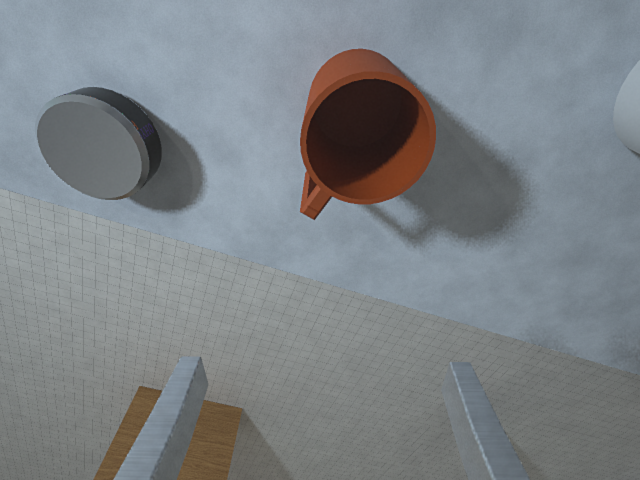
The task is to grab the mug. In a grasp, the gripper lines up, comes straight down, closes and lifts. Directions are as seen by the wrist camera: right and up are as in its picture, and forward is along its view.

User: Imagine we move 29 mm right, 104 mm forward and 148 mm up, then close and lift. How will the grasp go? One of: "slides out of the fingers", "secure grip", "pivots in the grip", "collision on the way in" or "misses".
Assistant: slides out of the fingers
